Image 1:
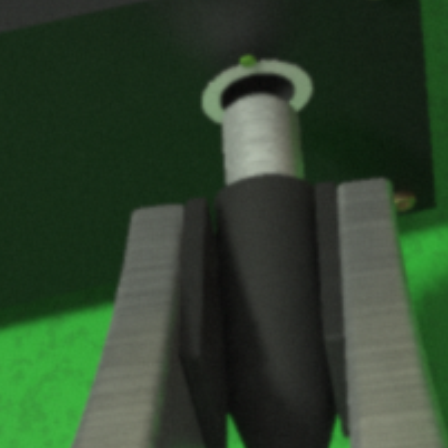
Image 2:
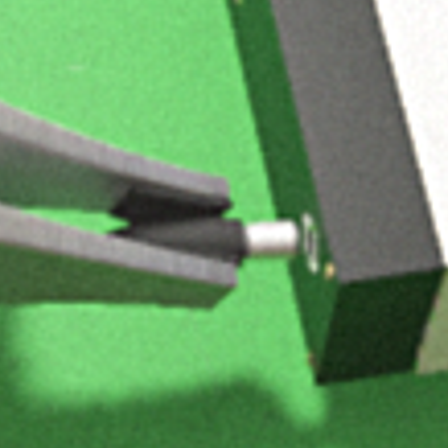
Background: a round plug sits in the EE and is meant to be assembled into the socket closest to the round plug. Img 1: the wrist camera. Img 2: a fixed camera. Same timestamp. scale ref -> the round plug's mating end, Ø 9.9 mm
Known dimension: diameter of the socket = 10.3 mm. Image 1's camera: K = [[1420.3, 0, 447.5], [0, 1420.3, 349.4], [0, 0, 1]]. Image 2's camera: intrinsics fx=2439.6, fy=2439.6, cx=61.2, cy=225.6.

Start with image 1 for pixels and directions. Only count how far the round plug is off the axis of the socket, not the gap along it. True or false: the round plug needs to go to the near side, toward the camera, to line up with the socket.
False
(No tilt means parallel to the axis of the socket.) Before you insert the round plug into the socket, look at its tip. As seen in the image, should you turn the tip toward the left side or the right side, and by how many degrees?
The left side, 7 degrees
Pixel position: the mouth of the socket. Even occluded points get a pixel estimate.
(257,95)
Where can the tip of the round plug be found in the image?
(259,109)
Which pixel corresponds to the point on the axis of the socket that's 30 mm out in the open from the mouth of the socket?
(302,291)
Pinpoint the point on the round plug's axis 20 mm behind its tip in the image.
(270,243)
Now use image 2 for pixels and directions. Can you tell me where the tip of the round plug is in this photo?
(296,240)
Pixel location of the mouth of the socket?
(310,242)
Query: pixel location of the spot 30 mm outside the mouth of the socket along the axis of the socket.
(196,259)
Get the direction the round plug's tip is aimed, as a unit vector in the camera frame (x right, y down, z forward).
[1.00, -0.04, 0.03]
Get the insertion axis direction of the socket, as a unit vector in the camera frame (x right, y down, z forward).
[0.99, -0.15, 0.08]
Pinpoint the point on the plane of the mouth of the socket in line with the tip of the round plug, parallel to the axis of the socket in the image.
(311,238)
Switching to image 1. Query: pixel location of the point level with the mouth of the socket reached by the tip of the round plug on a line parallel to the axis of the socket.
(254,85)
